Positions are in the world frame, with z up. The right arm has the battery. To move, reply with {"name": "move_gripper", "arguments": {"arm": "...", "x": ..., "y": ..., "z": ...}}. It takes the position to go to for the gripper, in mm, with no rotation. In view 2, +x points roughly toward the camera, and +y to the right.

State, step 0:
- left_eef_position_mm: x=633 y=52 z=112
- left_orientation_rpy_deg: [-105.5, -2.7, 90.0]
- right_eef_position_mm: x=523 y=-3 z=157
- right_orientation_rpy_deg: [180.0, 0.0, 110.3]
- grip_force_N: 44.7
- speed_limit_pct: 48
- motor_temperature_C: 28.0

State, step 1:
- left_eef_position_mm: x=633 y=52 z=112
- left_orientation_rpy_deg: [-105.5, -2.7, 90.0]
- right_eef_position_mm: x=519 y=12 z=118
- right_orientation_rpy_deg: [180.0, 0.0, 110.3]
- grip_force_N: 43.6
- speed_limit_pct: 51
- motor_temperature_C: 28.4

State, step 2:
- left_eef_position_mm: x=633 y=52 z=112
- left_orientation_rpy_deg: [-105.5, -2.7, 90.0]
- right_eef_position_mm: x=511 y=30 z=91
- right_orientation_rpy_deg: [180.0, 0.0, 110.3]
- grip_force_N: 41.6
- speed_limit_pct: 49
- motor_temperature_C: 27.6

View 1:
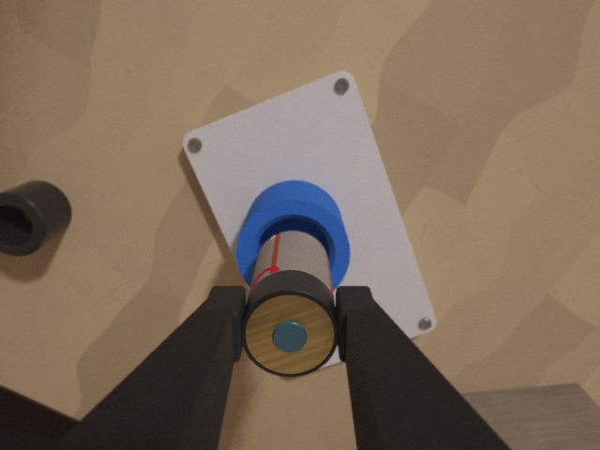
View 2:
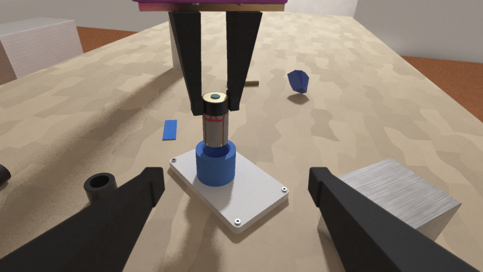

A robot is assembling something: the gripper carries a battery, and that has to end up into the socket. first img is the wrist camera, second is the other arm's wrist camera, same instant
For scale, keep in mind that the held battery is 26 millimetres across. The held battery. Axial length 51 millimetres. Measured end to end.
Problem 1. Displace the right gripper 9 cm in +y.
{"name": "move_gripper", "arguments": {"arm": "right", "x": 511, "y": 120, "z": 91}}
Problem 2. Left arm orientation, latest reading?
[-105.5, -2.7, 90.0]
